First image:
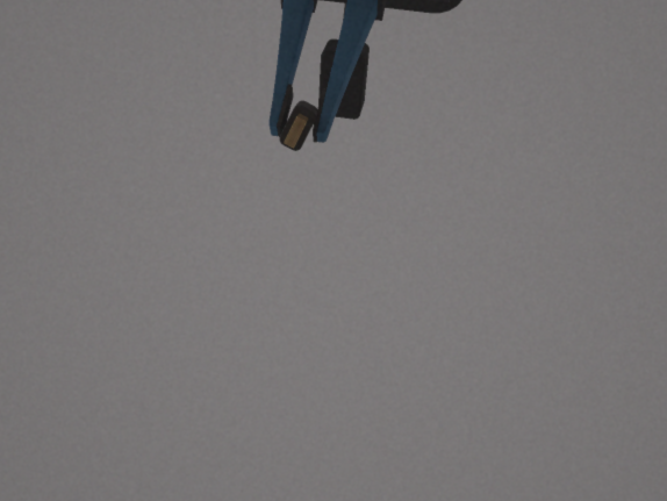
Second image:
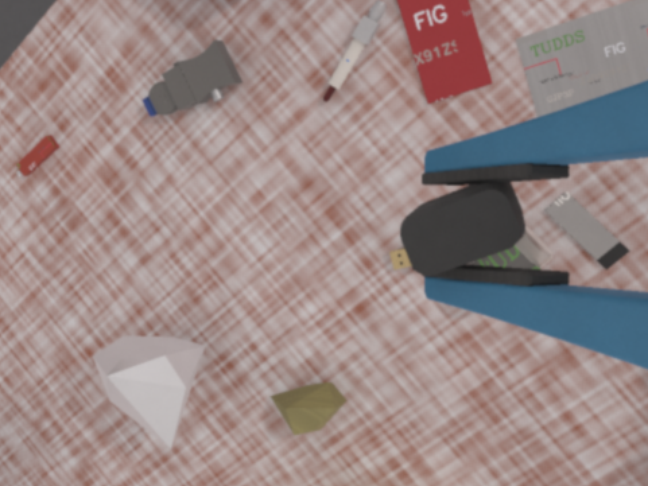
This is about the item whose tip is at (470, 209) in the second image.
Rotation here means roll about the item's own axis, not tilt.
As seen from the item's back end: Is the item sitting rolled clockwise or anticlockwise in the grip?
Anticlockwise
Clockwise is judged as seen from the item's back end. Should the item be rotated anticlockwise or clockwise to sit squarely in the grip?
Clockwise
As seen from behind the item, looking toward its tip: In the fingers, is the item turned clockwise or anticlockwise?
Anticlockwise
